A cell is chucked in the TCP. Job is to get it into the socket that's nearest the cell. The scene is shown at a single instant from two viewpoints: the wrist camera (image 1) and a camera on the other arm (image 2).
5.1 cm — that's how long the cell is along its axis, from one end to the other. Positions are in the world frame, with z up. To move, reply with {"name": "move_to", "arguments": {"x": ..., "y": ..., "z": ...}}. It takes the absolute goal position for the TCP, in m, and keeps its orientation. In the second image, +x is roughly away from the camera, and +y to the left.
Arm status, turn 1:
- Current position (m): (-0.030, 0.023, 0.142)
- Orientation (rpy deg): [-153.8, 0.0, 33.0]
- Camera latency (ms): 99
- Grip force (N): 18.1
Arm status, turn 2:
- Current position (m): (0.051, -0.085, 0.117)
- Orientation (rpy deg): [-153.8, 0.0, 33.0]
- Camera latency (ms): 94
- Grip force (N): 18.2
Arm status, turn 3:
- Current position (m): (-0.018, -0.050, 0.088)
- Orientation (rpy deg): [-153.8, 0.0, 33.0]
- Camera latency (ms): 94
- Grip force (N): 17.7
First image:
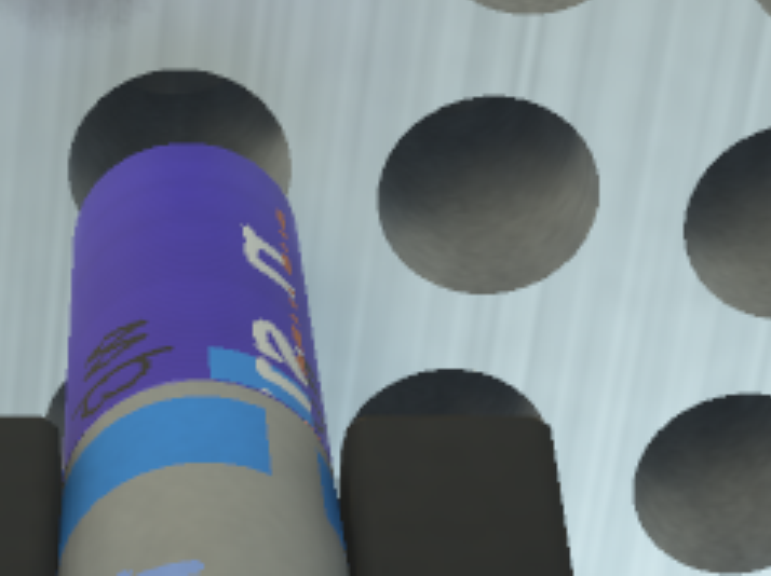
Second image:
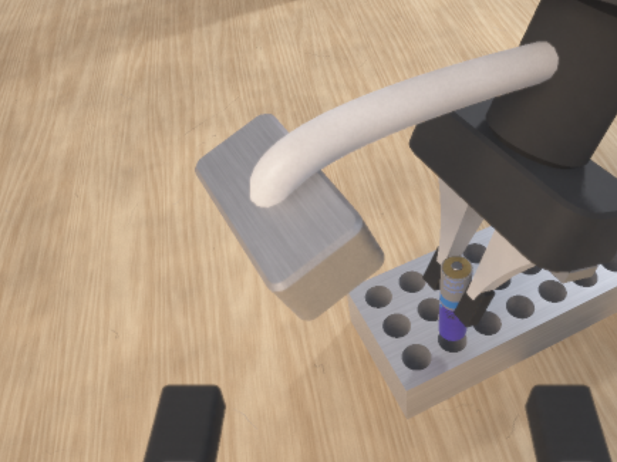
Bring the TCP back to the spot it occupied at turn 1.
{"name": "move_to", "arguments": {"x": -0.030, "y": 0.023, "z": 0.142}}

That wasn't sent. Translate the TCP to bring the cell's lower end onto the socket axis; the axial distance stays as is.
{"name": "move_to", "arguments": {"x": -0.018, "y": -0.050, "z": 0.088}}
